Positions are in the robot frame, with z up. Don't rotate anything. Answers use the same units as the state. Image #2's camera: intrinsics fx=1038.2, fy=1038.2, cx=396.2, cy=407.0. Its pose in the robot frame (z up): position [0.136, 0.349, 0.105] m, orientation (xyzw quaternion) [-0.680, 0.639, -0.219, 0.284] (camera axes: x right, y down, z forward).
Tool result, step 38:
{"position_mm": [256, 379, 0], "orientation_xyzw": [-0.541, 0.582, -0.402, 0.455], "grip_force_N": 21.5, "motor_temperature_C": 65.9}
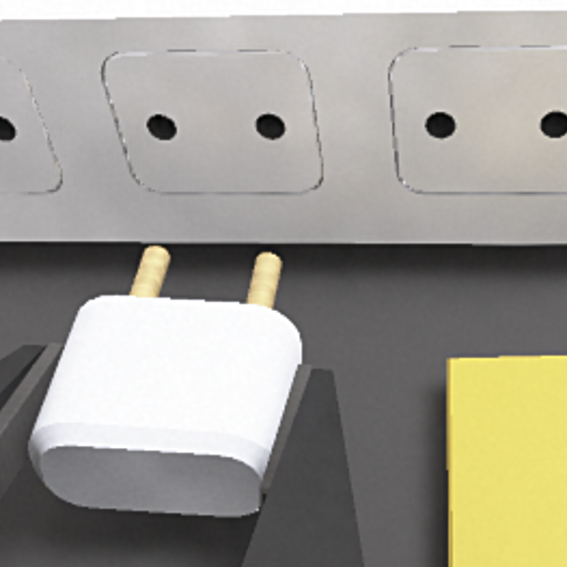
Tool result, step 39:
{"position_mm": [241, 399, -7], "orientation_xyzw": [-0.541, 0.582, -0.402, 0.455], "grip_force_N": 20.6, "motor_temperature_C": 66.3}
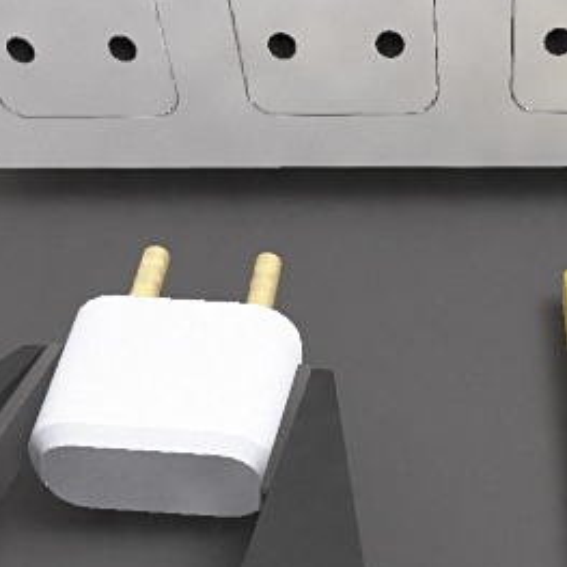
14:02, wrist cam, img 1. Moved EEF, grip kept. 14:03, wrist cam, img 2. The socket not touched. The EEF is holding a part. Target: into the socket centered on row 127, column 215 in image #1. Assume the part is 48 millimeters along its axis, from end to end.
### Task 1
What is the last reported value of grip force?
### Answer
20.6 N

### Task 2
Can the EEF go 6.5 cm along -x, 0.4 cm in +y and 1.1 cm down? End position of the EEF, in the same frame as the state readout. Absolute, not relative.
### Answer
[176, 403, -18]

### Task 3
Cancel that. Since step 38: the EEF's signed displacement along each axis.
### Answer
[-15, 20, -7]
